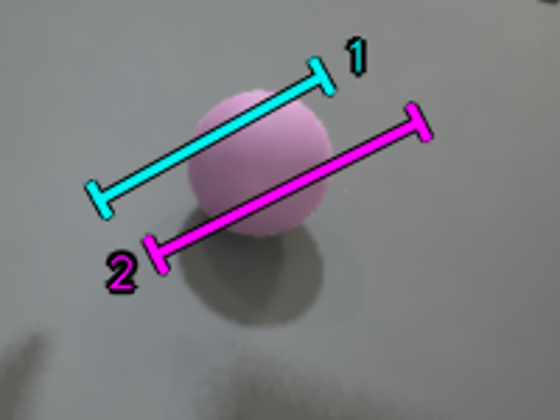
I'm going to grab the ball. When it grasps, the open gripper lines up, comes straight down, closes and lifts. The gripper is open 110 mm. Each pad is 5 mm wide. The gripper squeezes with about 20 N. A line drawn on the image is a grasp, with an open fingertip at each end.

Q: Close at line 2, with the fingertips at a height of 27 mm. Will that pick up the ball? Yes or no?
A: No
